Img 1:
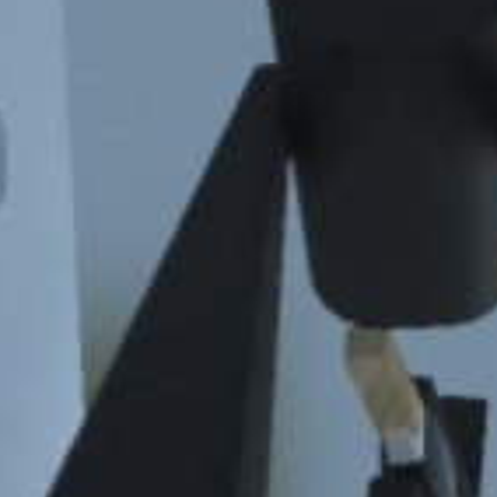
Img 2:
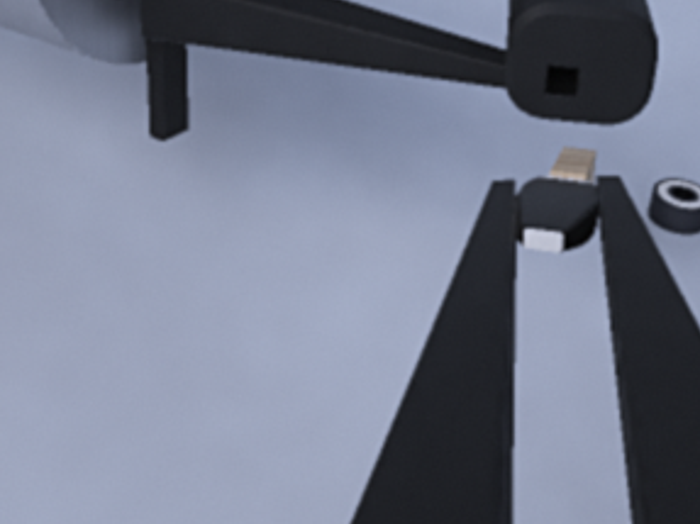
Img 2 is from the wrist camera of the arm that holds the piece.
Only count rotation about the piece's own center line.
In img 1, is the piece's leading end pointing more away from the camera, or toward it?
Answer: Toward
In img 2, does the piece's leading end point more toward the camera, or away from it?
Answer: Away
